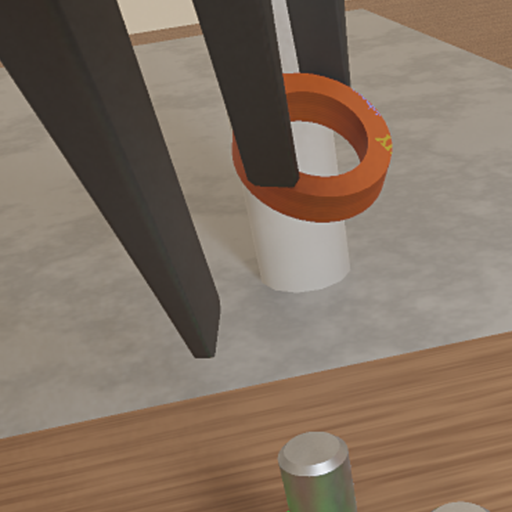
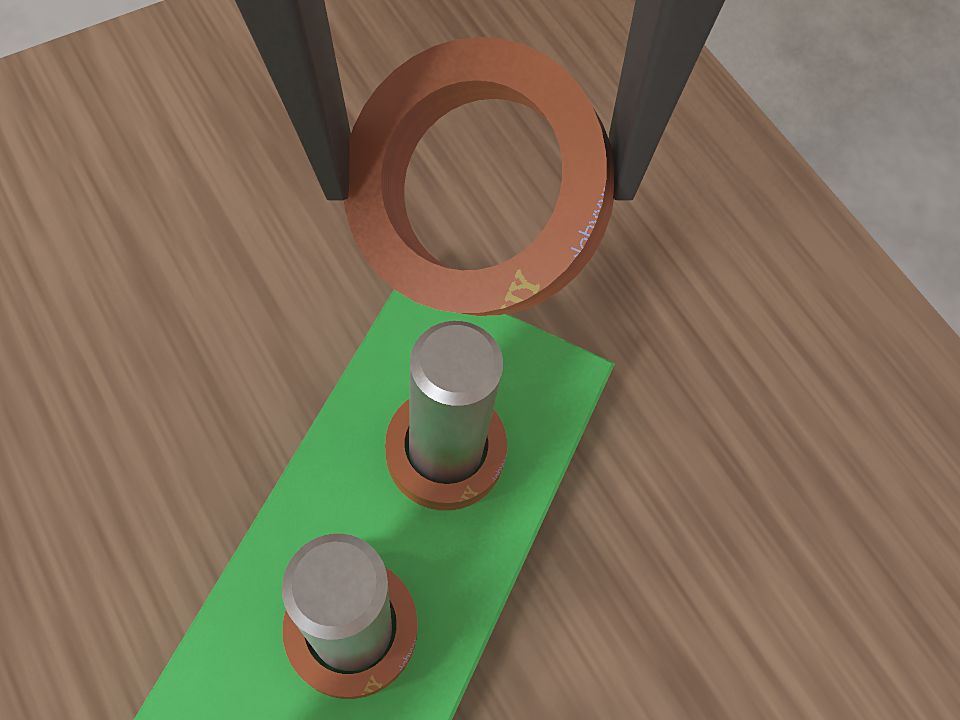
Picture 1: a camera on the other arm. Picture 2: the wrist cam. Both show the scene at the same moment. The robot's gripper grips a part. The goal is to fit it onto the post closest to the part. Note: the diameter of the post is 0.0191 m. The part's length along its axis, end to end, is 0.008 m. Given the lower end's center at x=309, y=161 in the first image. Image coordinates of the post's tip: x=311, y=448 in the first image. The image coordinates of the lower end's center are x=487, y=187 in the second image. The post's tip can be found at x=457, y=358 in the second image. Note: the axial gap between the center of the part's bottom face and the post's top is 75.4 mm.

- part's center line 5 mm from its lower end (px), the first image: x=313, y=143
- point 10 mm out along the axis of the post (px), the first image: x=306, y=417
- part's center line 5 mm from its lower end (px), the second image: x=475, y=179
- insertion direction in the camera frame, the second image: [-0.07, 0.41, 0.91]
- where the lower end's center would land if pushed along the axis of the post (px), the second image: x=455, y=412
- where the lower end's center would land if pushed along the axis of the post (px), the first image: x=352, y=453
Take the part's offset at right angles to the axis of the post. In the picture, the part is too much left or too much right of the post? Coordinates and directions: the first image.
Too much right
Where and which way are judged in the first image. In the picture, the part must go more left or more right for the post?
More left
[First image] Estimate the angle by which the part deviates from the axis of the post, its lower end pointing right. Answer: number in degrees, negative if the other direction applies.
-13
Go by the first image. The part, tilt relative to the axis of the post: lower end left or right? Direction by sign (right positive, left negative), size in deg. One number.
-13
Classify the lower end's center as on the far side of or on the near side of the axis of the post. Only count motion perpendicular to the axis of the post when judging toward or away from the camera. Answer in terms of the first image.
near side
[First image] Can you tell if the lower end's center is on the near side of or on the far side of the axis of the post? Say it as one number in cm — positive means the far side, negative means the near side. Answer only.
-0.50
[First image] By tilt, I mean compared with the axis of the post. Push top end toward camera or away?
away
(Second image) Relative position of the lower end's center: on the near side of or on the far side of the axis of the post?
near side
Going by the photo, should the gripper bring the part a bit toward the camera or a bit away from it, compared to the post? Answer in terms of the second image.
A bit away from the camera, 11.6 mm.
